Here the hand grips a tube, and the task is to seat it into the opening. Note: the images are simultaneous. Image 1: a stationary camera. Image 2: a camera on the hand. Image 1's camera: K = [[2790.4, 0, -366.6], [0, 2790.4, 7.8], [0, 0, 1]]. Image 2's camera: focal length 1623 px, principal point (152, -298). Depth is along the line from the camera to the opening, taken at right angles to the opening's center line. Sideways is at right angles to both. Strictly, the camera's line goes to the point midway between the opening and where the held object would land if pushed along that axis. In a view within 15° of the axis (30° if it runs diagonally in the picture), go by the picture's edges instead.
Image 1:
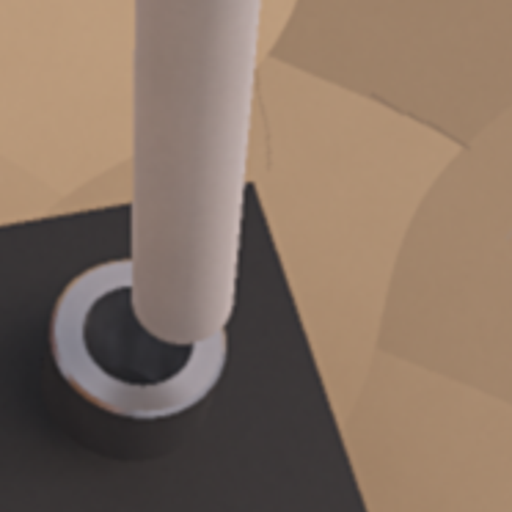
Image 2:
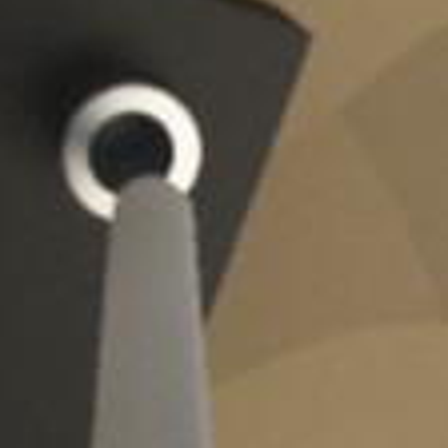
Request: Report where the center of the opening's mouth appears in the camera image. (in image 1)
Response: (138, 335)

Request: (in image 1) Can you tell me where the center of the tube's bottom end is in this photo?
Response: (182, 297)

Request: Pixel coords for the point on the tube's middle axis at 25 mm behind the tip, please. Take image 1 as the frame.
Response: (188, 176)

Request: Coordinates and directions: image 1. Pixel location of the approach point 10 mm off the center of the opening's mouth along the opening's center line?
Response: (152, 284)

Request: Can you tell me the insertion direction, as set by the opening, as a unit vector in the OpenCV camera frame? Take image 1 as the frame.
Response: [0.03, 0.54, 0.84]

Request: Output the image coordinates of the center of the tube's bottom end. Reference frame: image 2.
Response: (151, 216)

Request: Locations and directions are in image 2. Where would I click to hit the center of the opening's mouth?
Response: (132, 154)

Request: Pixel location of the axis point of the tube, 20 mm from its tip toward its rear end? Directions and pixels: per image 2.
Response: (151, 285)

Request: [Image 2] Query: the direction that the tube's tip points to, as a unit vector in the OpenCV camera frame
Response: [0.00, 0.00, 1.00]

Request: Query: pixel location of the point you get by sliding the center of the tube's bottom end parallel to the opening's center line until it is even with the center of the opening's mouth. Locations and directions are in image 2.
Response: (136, 182)

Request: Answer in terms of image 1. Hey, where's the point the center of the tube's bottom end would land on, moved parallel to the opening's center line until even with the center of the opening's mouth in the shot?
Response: (163, 360)

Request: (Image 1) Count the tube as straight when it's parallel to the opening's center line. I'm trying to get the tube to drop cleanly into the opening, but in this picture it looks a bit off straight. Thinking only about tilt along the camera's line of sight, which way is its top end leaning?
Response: Toward the camera

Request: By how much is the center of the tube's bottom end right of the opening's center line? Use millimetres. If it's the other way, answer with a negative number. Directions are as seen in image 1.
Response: 2.7

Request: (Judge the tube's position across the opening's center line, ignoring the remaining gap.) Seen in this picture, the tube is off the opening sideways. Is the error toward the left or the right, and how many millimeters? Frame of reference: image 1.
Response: Toward the right, 2.7 mm

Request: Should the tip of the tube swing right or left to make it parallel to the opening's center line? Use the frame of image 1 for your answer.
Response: Left

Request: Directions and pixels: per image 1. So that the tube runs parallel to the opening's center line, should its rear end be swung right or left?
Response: Right

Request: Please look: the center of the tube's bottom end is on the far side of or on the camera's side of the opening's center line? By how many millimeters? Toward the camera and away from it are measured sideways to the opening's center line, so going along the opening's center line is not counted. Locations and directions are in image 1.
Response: 1.7 mm to the camera's side

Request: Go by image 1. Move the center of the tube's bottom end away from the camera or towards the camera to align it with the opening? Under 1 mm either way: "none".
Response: Away
